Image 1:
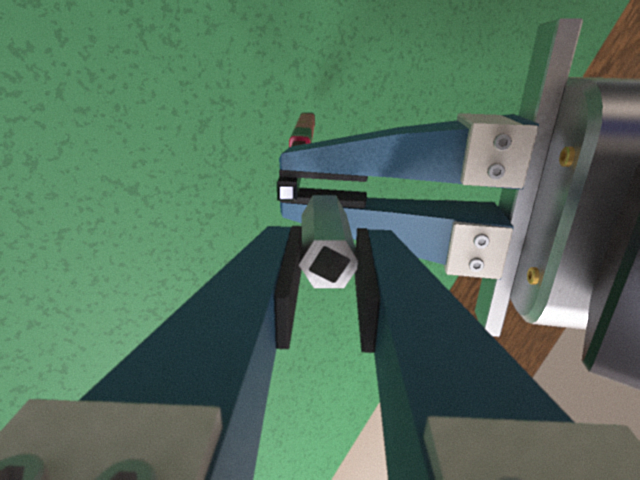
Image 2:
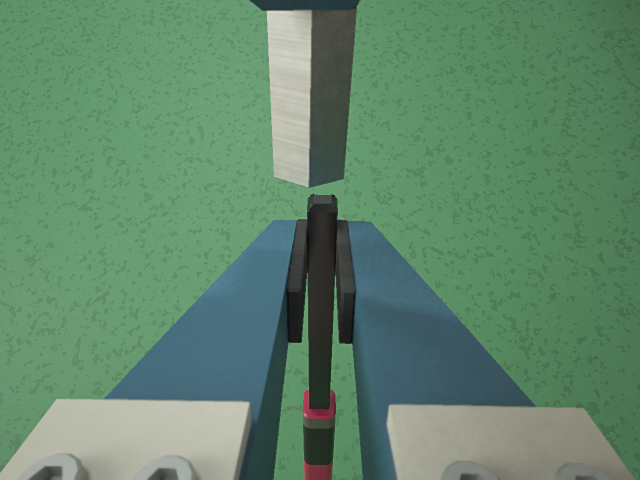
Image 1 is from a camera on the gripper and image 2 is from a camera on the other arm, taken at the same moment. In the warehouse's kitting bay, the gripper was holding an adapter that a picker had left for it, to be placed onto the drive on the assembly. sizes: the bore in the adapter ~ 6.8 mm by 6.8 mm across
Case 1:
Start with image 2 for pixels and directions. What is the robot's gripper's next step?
Turn the adapter 29 degrees counterclockwise, as seen from its back end. Move the adapter 2.5 mm right and 11.7 mm farther from the camera. Then guide it straight on.
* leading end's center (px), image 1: (324, 213)
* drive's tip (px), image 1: (286, 192)
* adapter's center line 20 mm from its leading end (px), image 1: (327, 241)
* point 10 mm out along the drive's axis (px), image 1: (283, 203)
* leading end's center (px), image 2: (309, 170)
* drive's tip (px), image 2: (322, 199)
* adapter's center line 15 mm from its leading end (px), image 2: (311, 74)
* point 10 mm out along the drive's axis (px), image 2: (323, 153)
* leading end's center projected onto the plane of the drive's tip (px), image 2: (309, 230)
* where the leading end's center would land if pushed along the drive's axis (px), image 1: (324, 200)
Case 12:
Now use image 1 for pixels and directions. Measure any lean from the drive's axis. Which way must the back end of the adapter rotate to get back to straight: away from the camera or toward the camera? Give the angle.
Away from the camera, 2°
